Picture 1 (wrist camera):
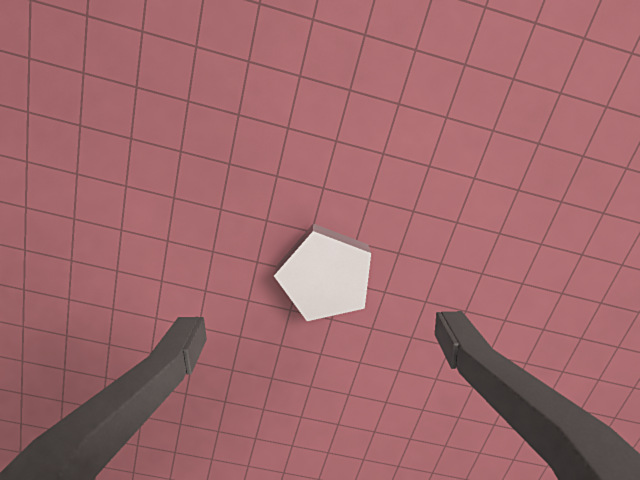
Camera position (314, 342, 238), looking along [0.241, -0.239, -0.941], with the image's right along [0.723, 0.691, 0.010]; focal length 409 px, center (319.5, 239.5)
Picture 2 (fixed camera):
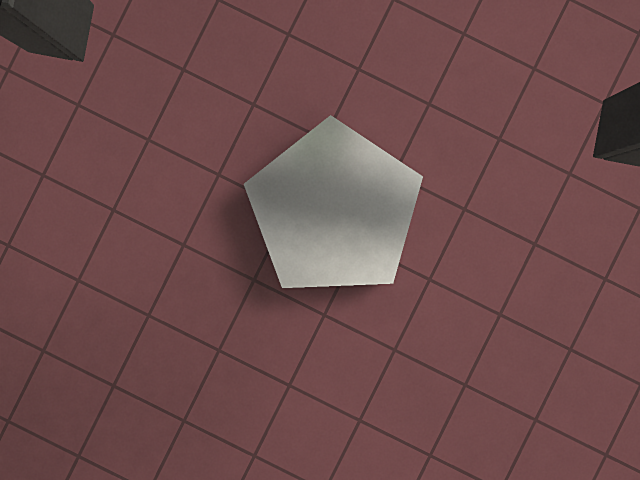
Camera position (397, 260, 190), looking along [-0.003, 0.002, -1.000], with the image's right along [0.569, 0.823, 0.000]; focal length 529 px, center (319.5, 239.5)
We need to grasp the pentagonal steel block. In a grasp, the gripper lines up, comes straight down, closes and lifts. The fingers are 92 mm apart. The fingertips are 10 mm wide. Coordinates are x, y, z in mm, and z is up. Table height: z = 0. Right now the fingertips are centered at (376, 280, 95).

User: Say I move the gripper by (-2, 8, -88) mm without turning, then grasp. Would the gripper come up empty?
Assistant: Yes.

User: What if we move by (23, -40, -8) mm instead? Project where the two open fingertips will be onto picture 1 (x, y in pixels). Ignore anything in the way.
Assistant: (196, 404) and (398, 400)

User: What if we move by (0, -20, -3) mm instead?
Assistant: (177, 354) and (396, 350)

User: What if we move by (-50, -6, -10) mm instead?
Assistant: (101, 250) and (333, 245)

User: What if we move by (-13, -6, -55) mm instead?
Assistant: (204, 263) and (380, 259)

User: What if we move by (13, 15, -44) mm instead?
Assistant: (266, 277) and (450, 273)

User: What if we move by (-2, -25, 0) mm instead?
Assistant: (164, 363) and (386, 358)

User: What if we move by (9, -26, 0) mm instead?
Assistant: (184, 380) and (402, 375)

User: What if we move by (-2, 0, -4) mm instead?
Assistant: (204, 320) and (429, 315)
